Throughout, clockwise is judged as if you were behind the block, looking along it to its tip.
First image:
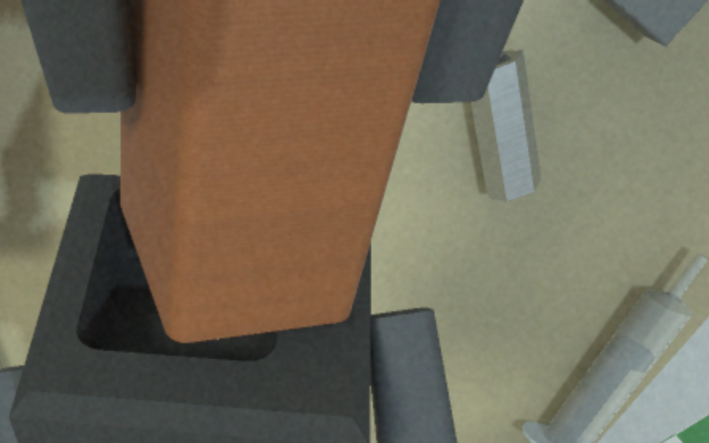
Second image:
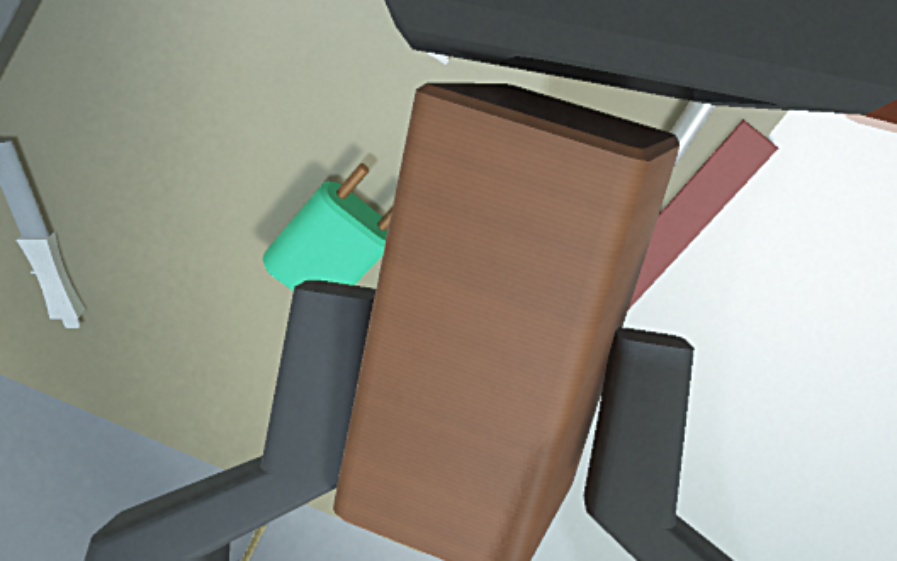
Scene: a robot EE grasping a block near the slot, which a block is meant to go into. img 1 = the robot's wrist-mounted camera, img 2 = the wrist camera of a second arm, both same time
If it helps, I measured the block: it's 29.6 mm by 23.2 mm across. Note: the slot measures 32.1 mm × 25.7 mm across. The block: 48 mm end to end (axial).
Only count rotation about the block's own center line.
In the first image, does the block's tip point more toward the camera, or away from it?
away
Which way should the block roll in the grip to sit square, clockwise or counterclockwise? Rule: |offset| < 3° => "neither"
clockwise
